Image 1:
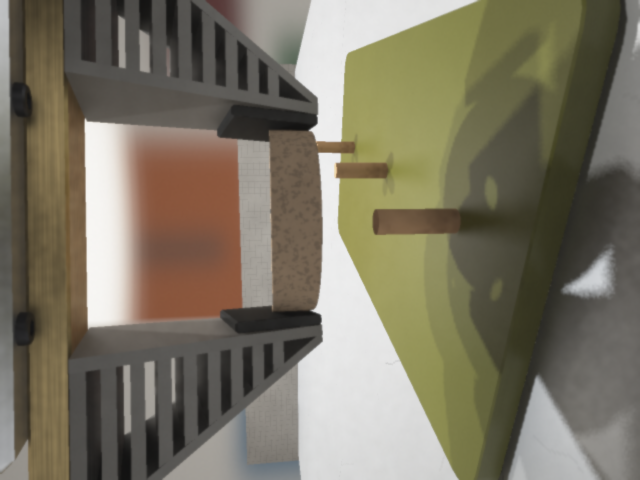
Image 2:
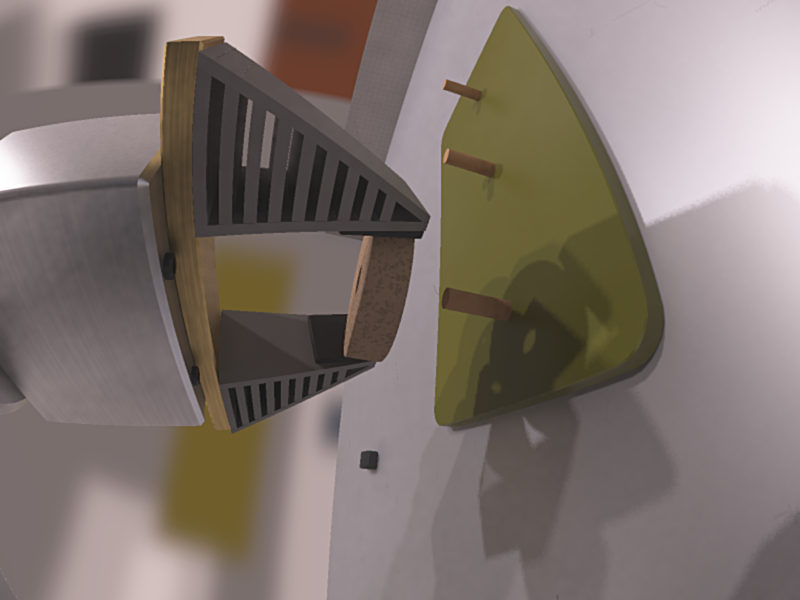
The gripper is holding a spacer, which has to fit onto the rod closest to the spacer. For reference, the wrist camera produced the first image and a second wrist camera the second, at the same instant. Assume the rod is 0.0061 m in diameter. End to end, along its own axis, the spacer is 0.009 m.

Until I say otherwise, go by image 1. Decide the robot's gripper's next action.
It's lined up and straight, so slide it straight on.
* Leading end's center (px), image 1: (311, 221)
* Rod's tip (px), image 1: (375, 222)
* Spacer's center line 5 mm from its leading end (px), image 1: (289, 221)
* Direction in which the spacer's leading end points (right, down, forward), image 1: [0.99, -0.02, 0.12]
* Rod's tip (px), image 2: (445, 298)
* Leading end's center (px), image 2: (392, 286)
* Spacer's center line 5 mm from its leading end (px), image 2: (374, 283)
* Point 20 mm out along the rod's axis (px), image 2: (375, 283)
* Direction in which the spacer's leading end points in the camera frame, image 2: [0.96, 0.19, 0.20]
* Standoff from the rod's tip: 15.3 mm
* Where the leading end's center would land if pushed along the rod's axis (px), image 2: (446, 297)
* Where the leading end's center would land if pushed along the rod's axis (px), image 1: (375, 220)
